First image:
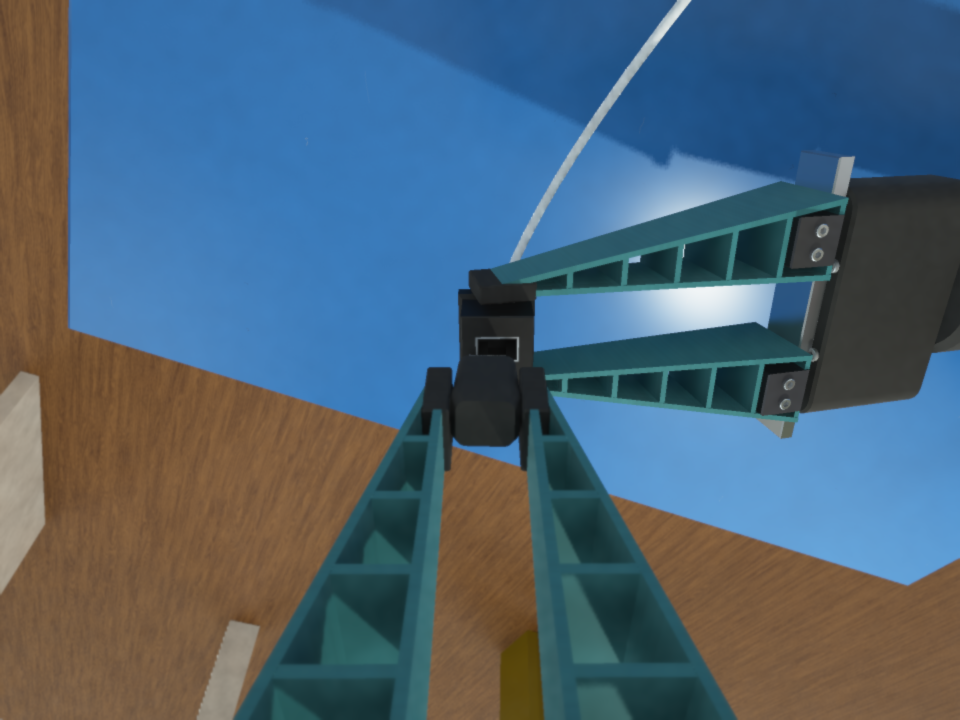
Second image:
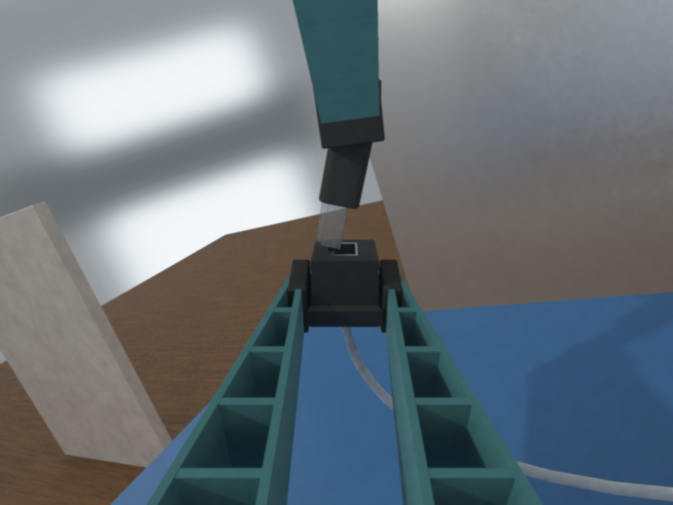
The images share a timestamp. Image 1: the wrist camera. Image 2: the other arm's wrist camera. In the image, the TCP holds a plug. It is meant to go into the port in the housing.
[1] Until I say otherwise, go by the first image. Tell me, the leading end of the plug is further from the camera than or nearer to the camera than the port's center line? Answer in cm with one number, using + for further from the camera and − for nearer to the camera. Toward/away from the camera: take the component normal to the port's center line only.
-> 0.48
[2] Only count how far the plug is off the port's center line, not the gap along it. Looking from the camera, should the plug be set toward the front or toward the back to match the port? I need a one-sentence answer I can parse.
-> It should be set toward the front.
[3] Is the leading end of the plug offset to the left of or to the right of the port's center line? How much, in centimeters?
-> left, 0.32 cm
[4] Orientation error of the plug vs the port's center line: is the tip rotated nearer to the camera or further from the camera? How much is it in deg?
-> further, 11°
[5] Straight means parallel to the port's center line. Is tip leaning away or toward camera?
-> away
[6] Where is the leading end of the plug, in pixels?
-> (487, 365)
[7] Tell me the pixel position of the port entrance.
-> (497, 349)
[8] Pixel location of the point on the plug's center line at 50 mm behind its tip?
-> (485, 417)
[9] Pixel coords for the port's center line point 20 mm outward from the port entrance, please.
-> (498, 378)
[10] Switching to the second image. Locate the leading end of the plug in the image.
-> (331, 242)
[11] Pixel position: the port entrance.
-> (344, 248)
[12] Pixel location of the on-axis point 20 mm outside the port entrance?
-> (344, 191)
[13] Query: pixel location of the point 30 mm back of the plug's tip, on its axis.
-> (347, 157)
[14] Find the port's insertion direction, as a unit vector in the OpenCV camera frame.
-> [0.00, 0.95, 0.32]
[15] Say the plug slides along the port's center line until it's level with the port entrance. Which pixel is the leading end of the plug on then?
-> (331, 246)
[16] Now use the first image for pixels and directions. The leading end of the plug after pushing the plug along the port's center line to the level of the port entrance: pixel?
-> (487, 363)
